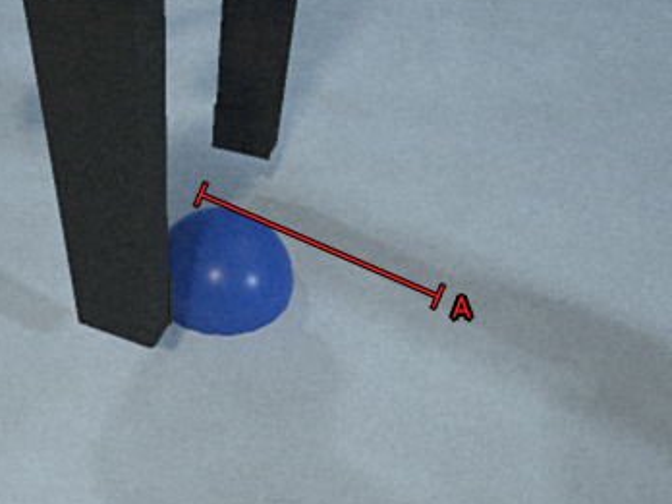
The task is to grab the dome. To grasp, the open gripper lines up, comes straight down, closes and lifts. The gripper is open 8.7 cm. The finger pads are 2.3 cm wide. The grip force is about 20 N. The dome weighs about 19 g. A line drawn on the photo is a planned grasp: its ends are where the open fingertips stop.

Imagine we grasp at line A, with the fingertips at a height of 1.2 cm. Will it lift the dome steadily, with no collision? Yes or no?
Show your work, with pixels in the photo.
Open fingertips: [200, 194] and [438, 296]
Way in: clear.
The fingers overlap it by 1.0 cm from their tips.
They only catch its edge, so the first finger pushes it aside.
Answer: No
